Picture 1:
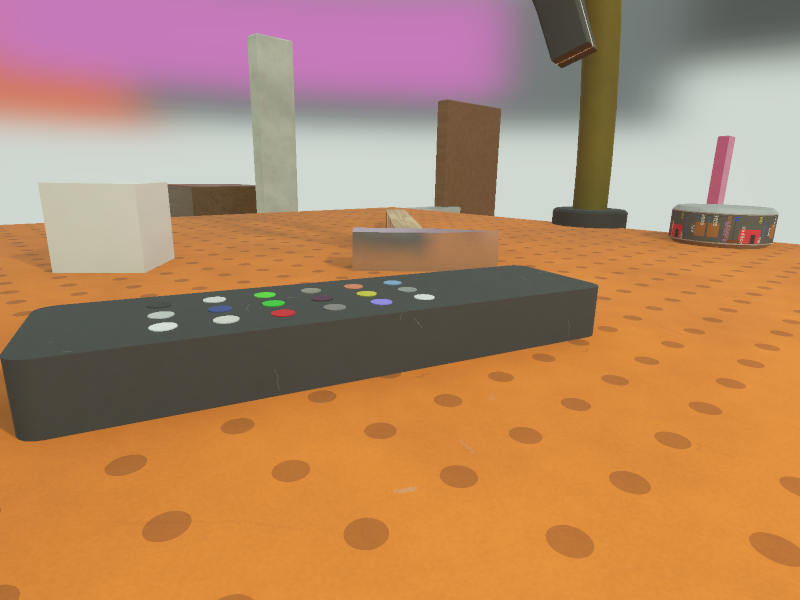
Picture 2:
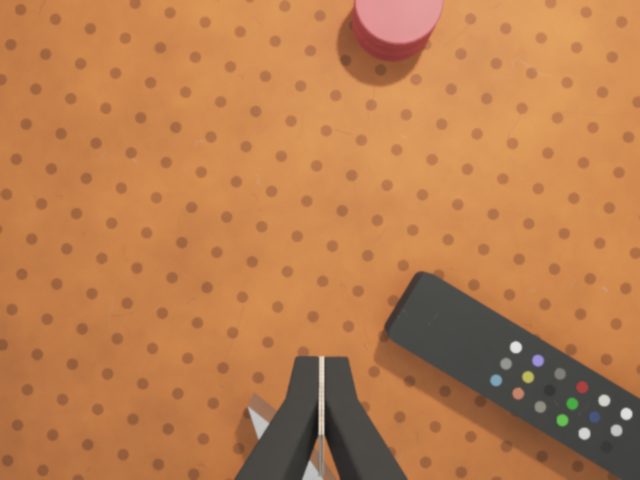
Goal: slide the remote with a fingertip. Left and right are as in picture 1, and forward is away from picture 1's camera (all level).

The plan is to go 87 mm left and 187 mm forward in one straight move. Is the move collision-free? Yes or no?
Yes
